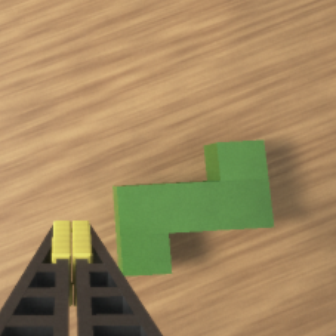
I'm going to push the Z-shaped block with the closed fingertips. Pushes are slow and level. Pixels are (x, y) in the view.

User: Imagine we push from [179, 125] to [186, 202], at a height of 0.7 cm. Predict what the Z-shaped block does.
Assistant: It slides along with almost no turn.
